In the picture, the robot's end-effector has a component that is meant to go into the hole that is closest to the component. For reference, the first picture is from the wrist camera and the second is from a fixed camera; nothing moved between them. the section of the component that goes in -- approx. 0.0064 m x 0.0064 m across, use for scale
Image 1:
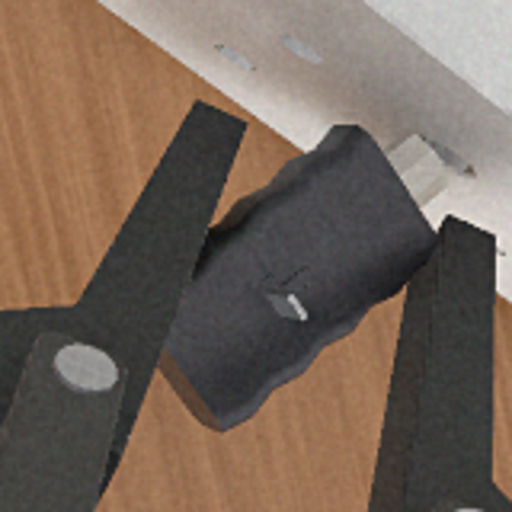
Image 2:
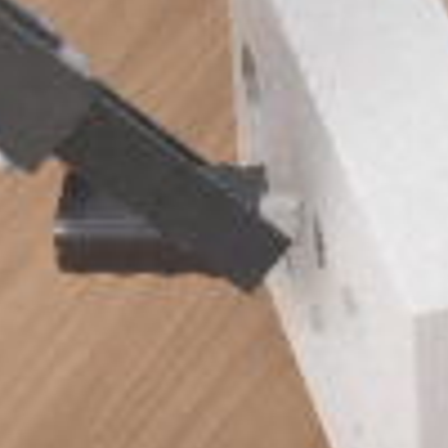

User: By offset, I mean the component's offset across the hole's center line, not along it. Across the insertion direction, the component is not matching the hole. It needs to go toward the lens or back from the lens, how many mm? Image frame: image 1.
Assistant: Back from the lens, 3 mm.
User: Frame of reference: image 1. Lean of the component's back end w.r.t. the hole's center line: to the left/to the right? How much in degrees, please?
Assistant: left, 18°
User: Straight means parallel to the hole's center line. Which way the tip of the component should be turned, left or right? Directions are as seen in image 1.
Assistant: It should be turned to the left.
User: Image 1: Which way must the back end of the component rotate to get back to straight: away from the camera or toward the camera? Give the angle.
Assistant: Away from the camera, 7°
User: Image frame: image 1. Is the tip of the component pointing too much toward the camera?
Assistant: No
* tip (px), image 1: (426, 158)
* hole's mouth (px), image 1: (442, 156)
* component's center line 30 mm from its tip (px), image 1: (184, 355)
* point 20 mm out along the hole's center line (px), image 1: (337, 328)
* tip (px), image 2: (300, 221)
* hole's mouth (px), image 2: (318, 242)
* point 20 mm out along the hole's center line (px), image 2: (171, 271)
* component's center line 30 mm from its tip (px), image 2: (77, 218)
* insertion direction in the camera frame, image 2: [0.98, -0.20, 0.08]
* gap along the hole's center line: 2 mm
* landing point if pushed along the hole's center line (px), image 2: (313, 218)
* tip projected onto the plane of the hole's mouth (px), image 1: (435, 143)
